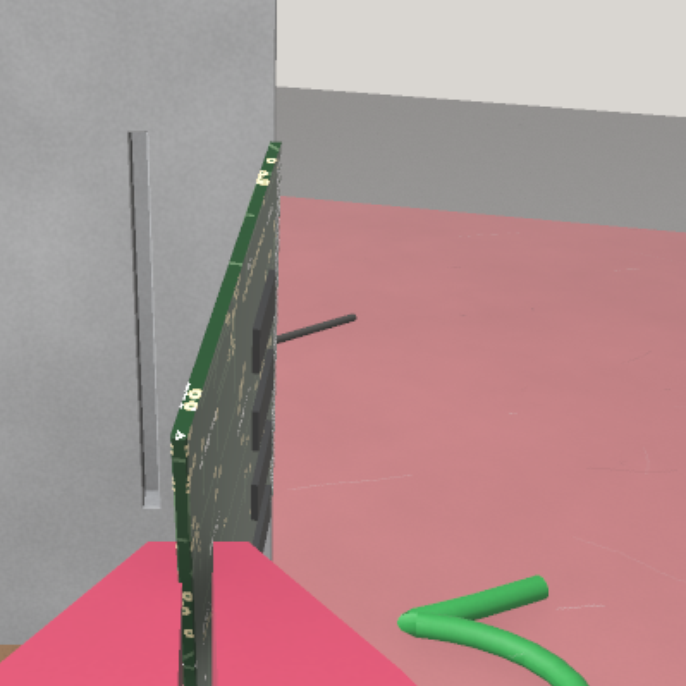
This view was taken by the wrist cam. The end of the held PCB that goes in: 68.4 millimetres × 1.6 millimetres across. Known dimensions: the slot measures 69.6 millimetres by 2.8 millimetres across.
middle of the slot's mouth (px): (145, 332)
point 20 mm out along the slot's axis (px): (138, 381)
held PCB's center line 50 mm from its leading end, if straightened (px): (300, 506)
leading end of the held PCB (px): (272, 336)
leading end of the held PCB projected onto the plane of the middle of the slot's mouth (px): (266, 303)
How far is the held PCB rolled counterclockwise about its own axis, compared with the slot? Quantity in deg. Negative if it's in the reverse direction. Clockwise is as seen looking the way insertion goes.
-1
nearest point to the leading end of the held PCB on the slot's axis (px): (140, 367)
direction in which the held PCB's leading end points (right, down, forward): [0.21, -0.56, 0.80]
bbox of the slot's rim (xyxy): [129, 134, 159, 506]
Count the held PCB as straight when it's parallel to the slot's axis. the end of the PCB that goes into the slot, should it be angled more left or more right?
left
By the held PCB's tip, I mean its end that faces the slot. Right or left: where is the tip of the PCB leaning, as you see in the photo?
right
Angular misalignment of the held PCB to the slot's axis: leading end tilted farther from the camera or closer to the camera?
closer
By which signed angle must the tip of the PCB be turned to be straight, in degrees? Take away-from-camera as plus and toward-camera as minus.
+15°
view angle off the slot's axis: 22°
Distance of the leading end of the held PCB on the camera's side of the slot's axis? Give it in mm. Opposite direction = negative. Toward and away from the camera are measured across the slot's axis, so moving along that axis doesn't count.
5.1
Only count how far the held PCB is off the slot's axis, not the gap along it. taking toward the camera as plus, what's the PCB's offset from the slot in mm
+5.1 mm
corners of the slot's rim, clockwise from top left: (129, 134), (146, 134), (159, 506), (143, 506)
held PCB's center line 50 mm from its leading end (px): (208, 589)
